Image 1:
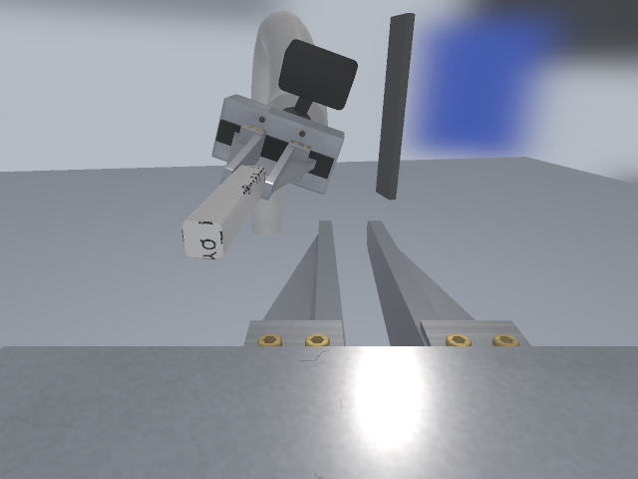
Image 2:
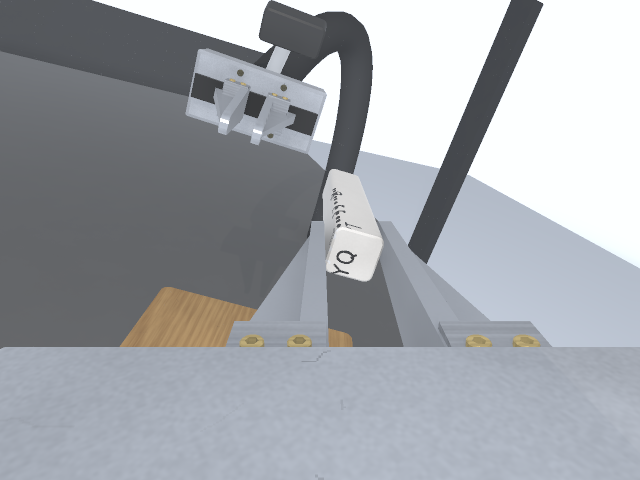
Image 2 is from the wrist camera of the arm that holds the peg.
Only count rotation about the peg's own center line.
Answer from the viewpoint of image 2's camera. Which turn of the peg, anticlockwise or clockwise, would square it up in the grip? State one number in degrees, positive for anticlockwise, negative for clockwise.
+17
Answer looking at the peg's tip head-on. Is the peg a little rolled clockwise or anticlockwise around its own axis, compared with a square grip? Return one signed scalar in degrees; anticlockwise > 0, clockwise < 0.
+17
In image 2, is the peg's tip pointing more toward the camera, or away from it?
Away
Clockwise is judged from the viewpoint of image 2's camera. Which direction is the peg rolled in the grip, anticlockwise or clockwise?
Clockwise
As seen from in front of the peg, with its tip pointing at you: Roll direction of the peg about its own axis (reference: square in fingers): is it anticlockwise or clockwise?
Anticlockwise
